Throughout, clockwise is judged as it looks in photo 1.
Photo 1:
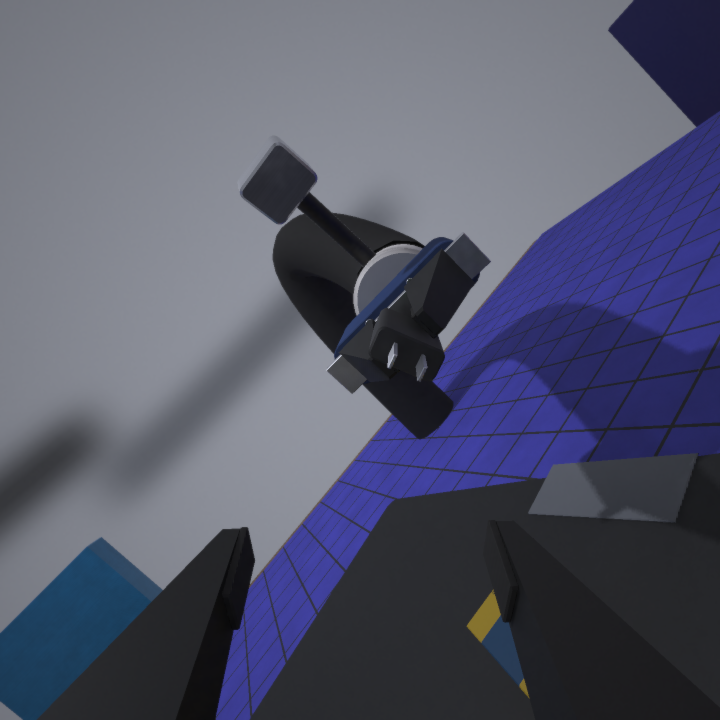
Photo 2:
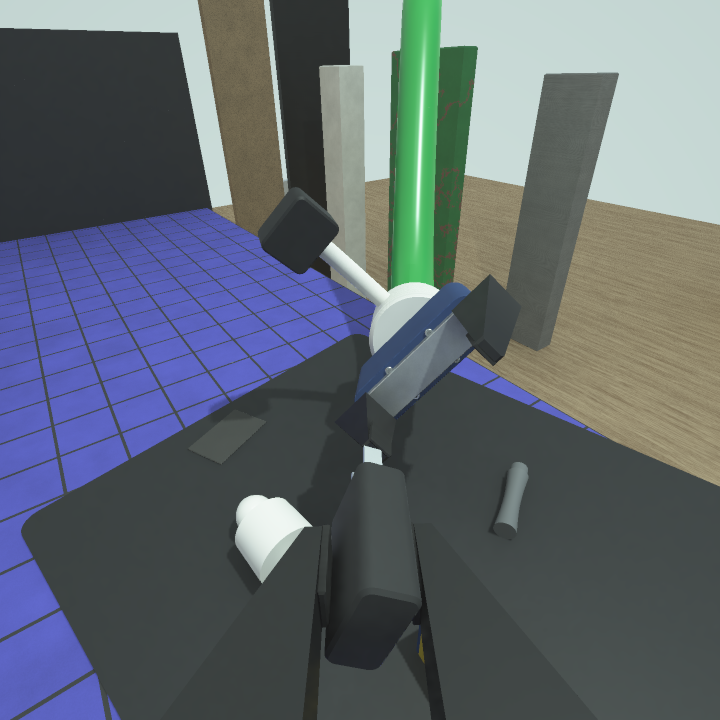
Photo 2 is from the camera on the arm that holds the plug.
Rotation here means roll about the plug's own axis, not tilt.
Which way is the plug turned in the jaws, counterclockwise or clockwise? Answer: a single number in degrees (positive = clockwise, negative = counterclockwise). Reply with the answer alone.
-21
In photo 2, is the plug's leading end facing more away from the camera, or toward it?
away
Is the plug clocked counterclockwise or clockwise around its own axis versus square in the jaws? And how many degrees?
21° counterclockwise
